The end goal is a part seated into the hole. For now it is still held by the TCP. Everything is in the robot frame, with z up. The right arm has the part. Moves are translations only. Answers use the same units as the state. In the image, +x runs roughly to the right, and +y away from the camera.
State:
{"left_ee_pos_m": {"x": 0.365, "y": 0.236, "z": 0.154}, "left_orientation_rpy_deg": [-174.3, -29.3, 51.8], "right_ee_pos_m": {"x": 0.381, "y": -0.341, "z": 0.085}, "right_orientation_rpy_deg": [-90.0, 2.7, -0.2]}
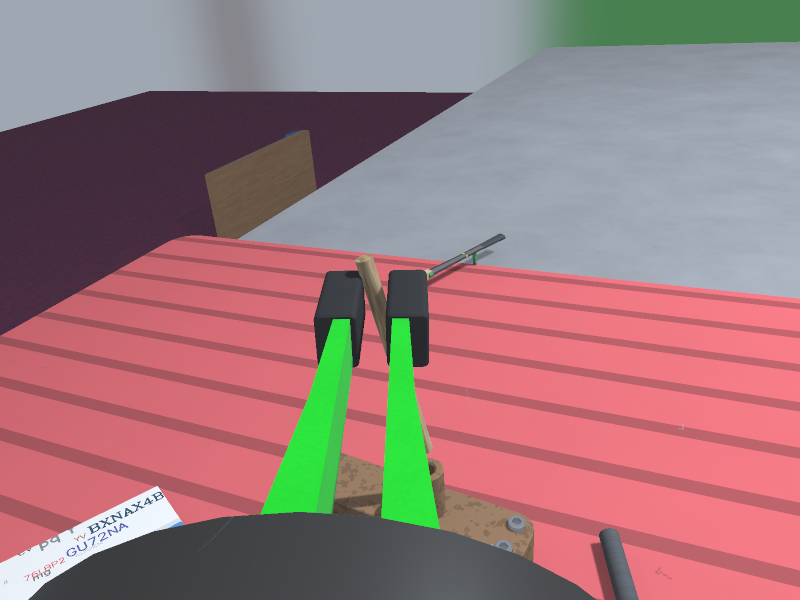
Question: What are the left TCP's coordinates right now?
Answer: {"x": 0.365, "y": 0.236, "z": 0.154}
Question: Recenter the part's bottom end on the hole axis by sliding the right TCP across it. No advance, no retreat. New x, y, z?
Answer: {"x": 0.381, "y": -0.348, "z": 0.085}
